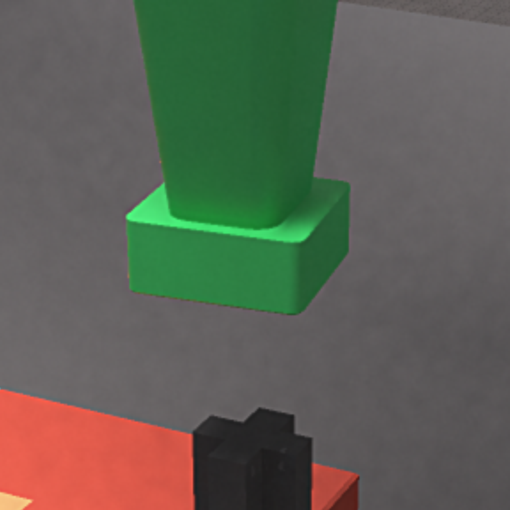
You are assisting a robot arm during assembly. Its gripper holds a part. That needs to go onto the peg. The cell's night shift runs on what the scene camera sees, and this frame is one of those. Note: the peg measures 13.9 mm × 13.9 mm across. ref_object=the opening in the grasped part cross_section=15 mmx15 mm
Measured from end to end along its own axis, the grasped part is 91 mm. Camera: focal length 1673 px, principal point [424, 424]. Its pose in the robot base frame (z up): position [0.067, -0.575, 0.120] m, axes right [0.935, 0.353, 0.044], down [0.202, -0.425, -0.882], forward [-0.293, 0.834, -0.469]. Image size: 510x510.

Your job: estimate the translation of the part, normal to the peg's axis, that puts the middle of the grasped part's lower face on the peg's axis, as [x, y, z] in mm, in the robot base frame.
[-0.1, 2.6, 0.0]
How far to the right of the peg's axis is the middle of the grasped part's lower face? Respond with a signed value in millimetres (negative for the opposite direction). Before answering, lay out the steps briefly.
Bottom at [242, 271], peg at [252, 434]
Gap along the axis ≈ 22.6 mm
Pushed straight on, it lands at [243, 444]
Its miss has a component of 8.8 px to the left
Scale that way ≈ 8.3 px/mm
Offset = 8.8 / 8.3 = 1.1 mm
Answer: -1.1
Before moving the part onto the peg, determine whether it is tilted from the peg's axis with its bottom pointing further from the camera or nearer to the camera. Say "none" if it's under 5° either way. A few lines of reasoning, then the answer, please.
If it were straight, the part would be seen about 67° from end-on
It's seen about 67° from end-on
Its top leans 67 - 67 = 0°
Answer: none
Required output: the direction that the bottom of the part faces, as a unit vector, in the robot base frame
[0.00, 0.00, -1.00]
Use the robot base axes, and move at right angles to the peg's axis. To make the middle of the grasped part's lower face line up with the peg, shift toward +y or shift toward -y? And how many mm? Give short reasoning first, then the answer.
Move to the right ≈ 1.1 mm, along [0.90, 0.44, 0.00]
Move further from the camera ≈ 2.4 mm, along [-0.44, 0.90, 0.00]
y: 1.1 × 0.44 + 2.4 × 0.9 = 2.6 mm
Answer: 2.6 mm +y
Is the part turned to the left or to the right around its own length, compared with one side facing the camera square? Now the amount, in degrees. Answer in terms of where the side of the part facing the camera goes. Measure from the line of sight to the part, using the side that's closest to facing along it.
19° left
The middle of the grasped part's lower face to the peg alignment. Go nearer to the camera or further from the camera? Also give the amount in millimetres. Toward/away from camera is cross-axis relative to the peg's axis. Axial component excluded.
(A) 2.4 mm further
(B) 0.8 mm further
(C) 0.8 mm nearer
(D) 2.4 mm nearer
A
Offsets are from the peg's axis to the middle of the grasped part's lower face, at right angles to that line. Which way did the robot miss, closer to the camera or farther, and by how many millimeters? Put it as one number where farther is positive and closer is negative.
-2.4 mm
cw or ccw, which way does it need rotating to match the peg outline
cw
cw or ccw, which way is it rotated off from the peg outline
ccw
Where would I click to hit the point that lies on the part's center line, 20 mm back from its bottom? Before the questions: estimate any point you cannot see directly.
[241, 100]
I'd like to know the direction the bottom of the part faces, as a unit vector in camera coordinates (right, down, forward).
[-0.04, 0.88, 0.47]
